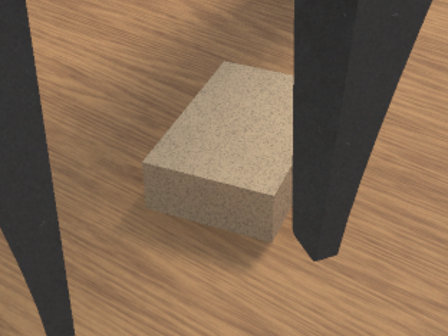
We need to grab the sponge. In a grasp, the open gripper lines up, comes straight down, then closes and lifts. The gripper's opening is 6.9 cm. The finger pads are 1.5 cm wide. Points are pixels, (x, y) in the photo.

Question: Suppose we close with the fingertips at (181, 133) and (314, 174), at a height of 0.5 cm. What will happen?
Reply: It's held firmly, and lifts cleanly.
